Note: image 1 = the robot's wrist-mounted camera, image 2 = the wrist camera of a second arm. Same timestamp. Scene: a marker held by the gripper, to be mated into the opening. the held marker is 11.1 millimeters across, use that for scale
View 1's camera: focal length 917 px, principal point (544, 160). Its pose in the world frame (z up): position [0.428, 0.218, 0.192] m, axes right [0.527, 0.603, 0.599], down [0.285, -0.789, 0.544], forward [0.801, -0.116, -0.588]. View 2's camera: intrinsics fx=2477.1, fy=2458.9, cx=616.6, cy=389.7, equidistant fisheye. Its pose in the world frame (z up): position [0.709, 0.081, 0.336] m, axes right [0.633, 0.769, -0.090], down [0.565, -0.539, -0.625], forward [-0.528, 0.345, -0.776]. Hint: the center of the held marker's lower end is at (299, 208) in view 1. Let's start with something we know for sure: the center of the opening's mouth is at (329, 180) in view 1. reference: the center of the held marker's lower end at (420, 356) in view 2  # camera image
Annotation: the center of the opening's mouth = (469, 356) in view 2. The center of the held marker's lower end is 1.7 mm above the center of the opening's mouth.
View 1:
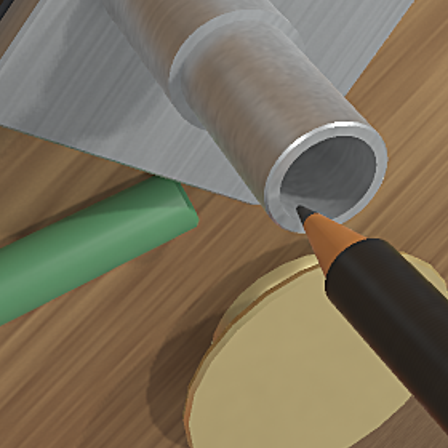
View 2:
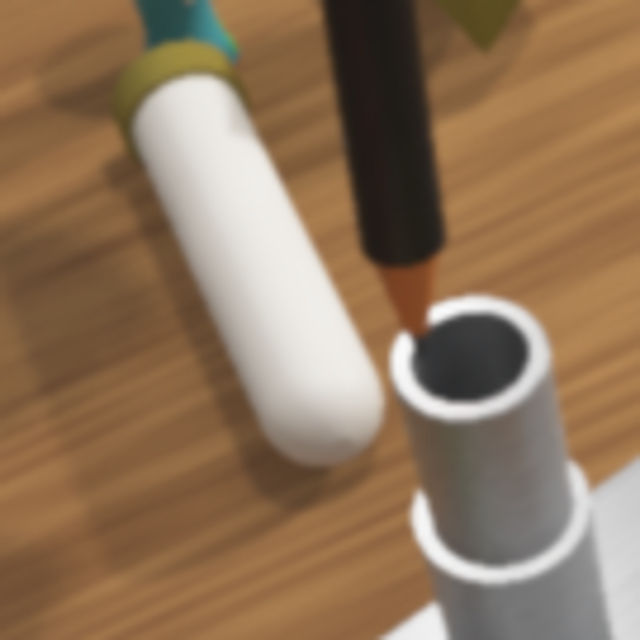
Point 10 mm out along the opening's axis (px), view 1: (360, 218)
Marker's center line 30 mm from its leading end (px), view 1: (400, 314)
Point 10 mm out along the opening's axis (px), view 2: (458, 307)
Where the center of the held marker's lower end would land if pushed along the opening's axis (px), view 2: (422, 364)
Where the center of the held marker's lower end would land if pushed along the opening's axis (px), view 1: (294, 202)
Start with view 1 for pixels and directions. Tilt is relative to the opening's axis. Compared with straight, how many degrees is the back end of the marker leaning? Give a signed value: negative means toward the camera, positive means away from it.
-7.6°
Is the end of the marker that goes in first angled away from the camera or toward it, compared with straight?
away
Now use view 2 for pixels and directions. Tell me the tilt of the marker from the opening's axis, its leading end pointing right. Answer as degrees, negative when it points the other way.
-3.4
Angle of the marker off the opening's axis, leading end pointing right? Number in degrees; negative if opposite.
-3.4
